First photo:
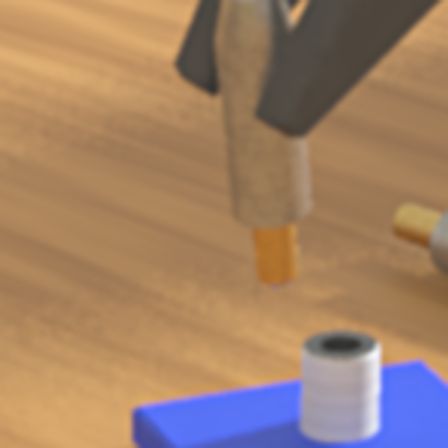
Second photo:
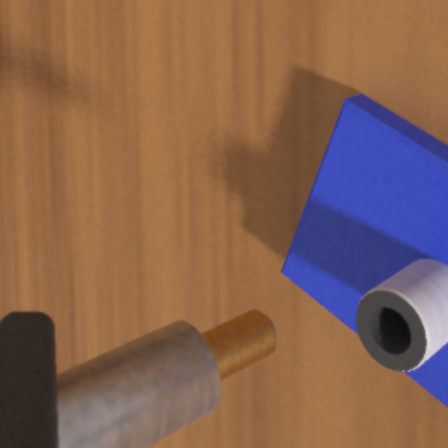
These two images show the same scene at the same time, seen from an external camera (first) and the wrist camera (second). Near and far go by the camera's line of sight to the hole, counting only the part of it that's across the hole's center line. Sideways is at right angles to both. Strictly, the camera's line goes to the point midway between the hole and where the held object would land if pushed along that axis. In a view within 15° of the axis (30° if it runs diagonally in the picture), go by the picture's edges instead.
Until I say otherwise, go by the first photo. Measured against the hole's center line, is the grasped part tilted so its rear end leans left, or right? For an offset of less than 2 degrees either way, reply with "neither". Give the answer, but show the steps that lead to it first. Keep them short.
Tip at [278, 279]
30 mm back along its center line: [259, 79]
If it were straight, that would be at [281, 61]
The difference has a component of 20.8 px left
At about 7.93 px/mm, that's 20.8 / 7.93 = 2.6 mm
Its rear end leans asin(2.6 / 30) = 5° that way, so its tip points right
=> Left
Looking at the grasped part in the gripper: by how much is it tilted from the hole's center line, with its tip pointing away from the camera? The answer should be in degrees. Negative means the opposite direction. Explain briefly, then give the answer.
If it were straight, the grasped part would be seen about 68° from end-on
It's seen about 58° from end-on
Its rear end leans 68 - 58 = 10° closer to the camera, so its tip points farther from the camera
=> 10
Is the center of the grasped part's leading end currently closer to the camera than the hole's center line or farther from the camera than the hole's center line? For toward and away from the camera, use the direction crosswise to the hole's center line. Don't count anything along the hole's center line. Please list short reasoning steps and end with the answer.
The first photo: tip at [278, 279], hole at [340, 345]
The second photo: tip at [265, 329], hole at [390, 330]
Let g be the gap along the axis, d the offset away from the first photo's camera, and s the offset to the right in the first photo
s ≈ -8.4 mm
In the first photo it looks 8.6 mm out along the axis: 0.92 g + 0.39 d = 8.6
In the second photo it looks 12.1 mm out along the axis: 0.62 g - 0.78 d = 12.1
Solving: g = 11.9 mm, d = -6.0 mm
=> Closer
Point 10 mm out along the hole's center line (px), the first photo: [342, 275]
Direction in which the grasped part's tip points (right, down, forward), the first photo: [0.19, 0.77, 0.61]
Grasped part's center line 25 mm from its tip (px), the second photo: [80, 421]
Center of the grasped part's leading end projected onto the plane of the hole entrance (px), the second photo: [321, 295]
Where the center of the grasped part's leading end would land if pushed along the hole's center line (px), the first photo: [276, 362]
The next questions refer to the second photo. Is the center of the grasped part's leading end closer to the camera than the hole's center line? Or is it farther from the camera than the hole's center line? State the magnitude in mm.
Farther, 6.5 mm
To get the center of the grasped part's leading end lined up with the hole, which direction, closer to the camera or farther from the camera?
Closer
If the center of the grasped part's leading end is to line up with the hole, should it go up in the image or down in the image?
Down
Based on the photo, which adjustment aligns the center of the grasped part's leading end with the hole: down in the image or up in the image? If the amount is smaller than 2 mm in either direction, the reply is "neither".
Down
